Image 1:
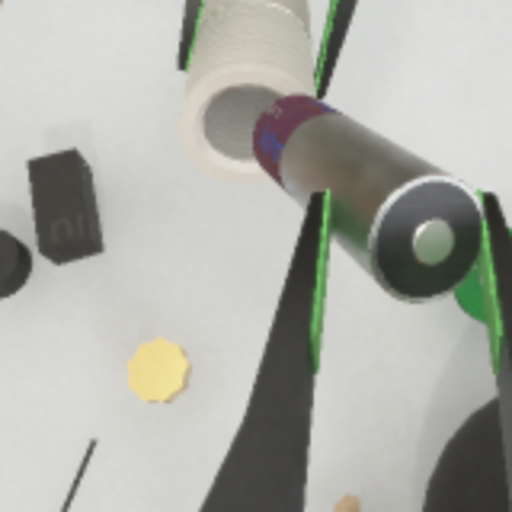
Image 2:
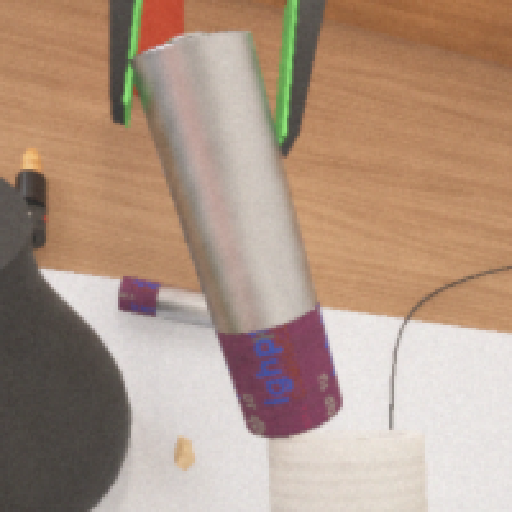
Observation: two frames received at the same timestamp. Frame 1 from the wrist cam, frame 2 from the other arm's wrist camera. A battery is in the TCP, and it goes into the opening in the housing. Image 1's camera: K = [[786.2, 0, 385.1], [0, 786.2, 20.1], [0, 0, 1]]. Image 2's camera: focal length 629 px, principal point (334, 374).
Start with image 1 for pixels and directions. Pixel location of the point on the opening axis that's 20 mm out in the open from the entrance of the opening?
(245, 181)

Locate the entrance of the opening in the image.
(248, 129)

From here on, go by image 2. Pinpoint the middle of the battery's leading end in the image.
(295, 413)

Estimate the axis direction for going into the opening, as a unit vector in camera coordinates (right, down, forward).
[0.03, 1.00, -0.02]

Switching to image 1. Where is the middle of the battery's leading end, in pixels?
(295, 137)

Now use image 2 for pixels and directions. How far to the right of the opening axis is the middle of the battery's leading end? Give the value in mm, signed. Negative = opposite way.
-11

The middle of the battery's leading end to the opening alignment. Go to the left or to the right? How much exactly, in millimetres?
right, 11 mm

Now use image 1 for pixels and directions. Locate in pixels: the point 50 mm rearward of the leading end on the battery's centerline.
(379, 201)

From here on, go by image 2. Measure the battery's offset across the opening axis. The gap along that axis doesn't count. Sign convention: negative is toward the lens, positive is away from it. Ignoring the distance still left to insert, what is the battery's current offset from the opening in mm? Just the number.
-3

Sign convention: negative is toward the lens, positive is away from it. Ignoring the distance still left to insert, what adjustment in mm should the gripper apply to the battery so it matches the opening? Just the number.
3

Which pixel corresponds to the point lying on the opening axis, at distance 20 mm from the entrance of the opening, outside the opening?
(342, 342)

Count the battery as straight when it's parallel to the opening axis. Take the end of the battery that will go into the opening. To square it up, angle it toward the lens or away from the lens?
Toward the lens

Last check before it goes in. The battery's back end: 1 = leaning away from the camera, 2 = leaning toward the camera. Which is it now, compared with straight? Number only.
2

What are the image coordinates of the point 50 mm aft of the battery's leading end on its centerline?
(225, 169)

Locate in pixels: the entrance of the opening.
(345, 435)

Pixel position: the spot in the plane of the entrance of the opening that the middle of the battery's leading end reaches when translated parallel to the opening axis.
(295, 438)

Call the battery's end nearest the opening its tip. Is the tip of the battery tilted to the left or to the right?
The tip is tilted to the right.

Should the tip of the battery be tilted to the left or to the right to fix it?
The tip should be tilted to the left.

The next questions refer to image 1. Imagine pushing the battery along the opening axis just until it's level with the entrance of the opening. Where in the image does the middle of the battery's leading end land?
(294, 124)

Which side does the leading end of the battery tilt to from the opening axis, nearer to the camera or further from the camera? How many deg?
further, 22 degrees

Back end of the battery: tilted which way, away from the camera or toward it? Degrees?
Toward the camera, 22°

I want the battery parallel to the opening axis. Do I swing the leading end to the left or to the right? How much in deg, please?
right, 16 degrees

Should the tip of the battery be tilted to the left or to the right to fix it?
The tip should be tilted to the right.
